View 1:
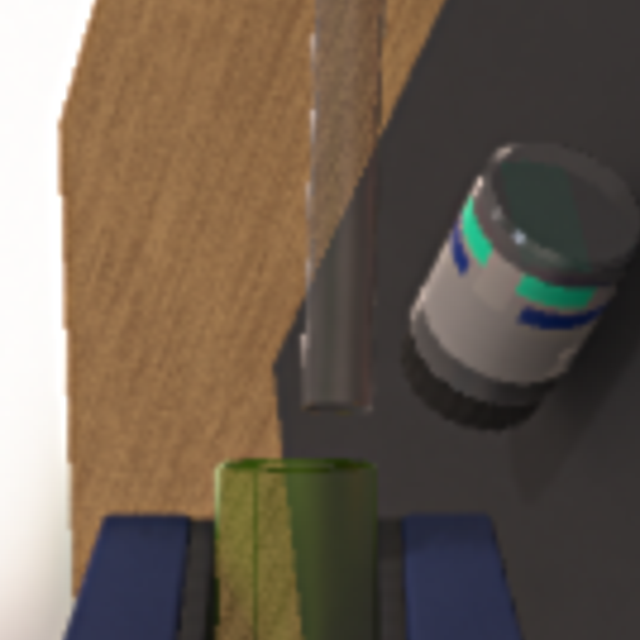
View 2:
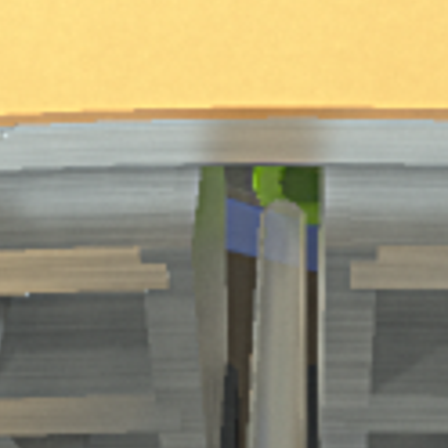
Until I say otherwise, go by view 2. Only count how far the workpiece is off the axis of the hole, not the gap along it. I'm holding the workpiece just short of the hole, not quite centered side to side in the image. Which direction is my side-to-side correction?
Rightward.

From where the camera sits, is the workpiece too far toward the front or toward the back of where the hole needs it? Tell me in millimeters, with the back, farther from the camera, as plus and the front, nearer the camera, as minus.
+3.6 mm

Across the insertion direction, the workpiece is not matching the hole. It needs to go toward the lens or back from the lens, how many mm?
Toward the lens, 3.6 mm.

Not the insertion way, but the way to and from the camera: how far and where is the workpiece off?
3.6 mm too far from the camera

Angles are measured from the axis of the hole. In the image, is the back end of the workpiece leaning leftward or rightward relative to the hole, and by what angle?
Rightward, 2°

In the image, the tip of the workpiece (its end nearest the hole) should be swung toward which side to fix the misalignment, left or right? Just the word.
right

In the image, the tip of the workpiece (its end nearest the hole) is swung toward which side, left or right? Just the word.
left
